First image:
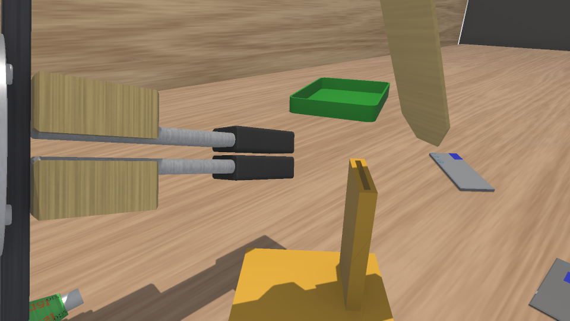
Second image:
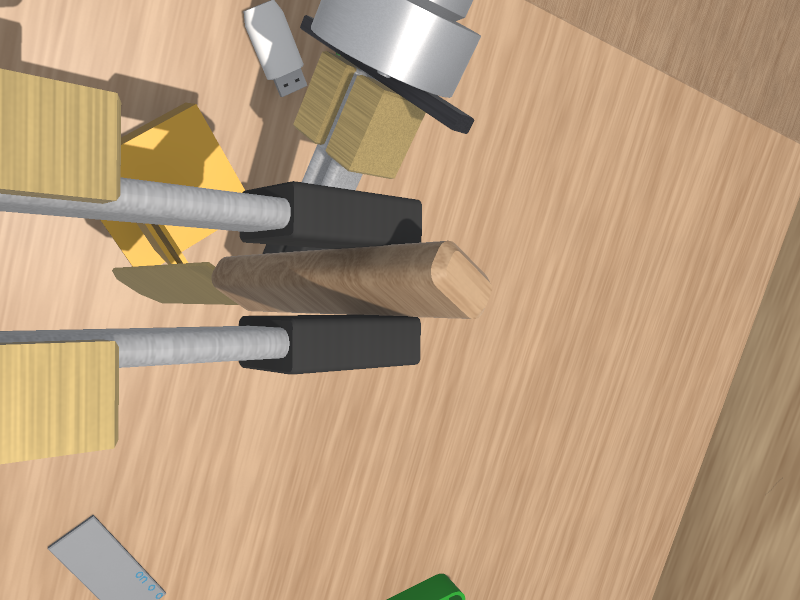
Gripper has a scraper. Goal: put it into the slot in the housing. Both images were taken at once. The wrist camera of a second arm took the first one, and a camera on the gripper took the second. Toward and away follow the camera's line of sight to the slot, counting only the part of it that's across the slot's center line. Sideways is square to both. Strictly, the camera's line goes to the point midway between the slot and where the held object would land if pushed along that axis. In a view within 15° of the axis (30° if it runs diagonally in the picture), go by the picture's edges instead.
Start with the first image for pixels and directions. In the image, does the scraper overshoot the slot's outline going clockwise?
No.
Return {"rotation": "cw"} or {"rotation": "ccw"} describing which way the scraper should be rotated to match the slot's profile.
{"rotation": "cw"}
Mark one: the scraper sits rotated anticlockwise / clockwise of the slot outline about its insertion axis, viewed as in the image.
anticlockwise
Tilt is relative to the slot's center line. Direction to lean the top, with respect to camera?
Away from the camera.
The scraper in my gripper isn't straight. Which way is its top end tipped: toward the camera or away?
Toward the camera.
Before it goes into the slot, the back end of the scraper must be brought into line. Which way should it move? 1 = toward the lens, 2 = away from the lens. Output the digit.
2
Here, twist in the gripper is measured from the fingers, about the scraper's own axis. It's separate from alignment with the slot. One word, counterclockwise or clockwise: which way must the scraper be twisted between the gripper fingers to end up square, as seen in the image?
counterclockwise
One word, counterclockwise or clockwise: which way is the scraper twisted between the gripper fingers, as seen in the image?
clockwise
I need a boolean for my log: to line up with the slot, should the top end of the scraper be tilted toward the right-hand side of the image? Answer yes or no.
yes
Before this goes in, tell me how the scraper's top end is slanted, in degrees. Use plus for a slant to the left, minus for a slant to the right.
+18°
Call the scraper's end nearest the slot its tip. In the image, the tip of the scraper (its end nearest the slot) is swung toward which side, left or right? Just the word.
right
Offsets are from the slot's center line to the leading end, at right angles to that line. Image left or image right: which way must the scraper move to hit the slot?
Image left
